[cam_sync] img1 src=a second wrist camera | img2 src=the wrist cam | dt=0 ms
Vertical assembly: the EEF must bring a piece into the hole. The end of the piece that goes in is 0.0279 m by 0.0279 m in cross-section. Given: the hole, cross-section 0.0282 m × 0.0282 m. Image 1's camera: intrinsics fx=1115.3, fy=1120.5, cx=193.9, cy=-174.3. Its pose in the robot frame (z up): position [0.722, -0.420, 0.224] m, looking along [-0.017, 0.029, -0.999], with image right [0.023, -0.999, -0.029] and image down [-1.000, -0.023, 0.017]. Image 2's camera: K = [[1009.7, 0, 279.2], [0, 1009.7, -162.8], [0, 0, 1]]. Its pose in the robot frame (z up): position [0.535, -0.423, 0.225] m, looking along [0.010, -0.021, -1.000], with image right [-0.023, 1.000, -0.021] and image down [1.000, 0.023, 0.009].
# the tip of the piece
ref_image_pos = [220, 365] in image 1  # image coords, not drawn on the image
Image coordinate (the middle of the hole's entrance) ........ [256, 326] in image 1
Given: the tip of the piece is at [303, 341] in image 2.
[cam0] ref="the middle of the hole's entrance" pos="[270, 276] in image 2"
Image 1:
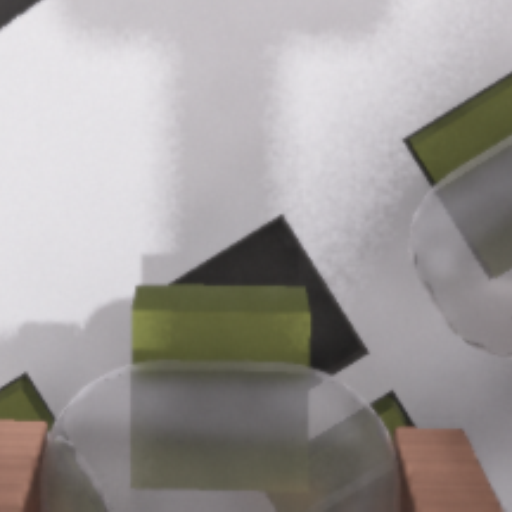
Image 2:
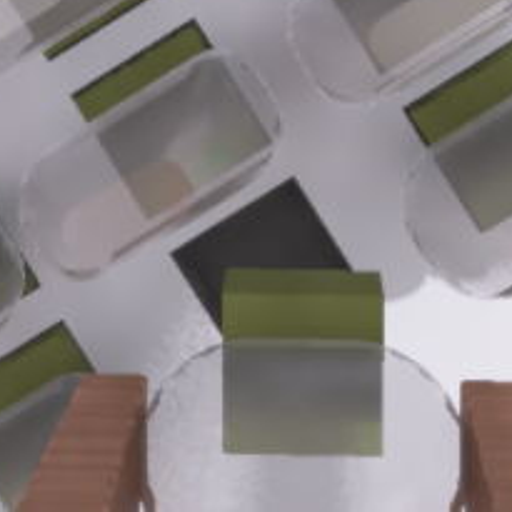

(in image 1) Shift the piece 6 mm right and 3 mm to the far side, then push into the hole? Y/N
No. Twist the piece 32° counterclockwise, as seen from its tail end. Then make that move, and guide it straight in.
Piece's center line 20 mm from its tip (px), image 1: [219, 432]
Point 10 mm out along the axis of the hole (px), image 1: [257, 352]
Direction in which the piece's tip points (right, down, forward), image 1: [0.03, -0.01, 1.00]
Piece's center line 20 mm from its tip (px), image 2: [302, 404]
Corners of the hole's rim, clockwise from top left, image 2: [175, 254], [292, 181], [366, 299], [249, 371]
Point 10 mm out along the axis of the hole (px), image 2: [269, 299]
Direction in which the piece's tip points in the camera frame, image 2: [0.03, -0.01, 1.00]
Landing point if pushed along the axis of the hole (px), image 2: [302, 291]
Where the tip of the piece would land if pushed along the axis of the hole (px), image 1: [220, 310]
